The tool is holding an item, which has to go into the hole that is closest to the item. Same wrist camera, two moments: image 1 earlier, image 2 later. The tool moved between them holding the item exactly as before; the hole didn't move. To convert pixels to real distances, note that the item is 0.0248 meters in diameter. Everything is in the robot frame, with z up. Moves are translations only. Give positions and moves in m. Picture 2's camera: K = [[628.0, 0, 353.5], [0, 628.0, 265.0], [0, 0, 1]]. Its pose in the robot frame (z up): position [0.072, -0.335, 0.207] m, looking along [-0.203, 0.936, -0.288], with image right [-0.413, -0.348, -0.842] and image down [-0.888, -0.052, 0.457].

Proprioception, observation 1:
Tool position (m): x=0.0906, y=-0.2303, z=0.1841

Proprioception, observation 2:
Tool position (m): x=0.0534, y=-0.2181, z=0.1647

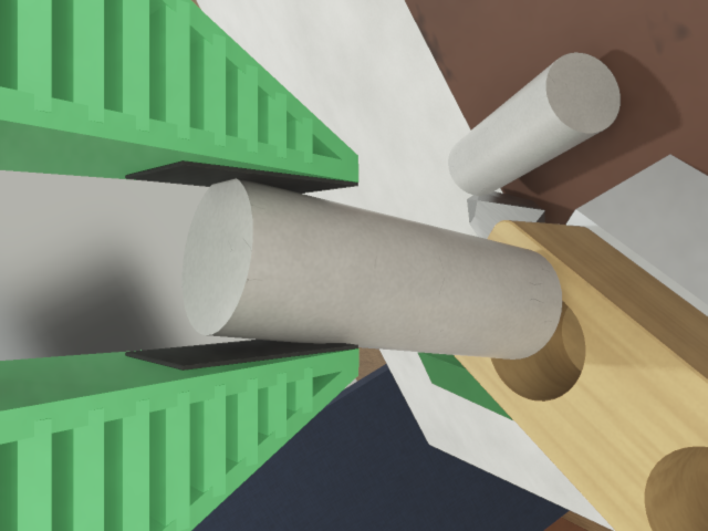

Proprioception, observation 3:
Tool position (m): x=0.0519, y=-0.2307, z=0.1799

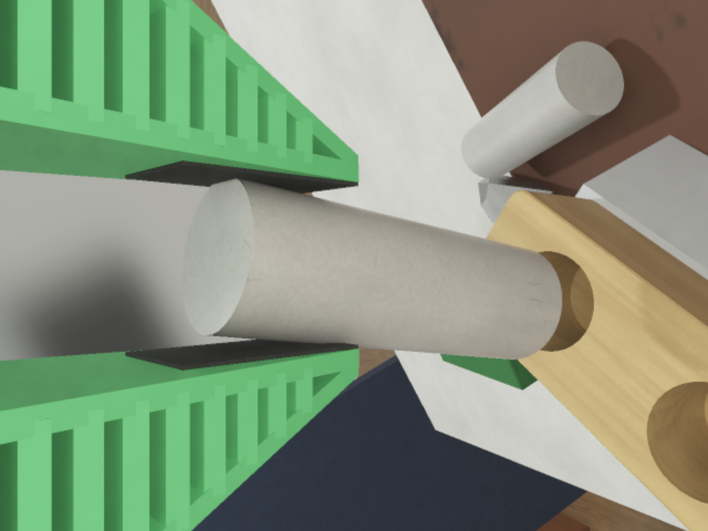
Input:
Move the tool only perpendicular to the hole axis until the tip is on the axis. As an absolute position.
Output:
x=0.0520, y=-0.2257, z=0.1820

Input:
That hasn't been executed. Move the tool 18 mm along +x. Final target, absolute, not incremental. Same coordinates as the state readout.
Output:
x=0.0699, y=-0.2307, z=0.1799
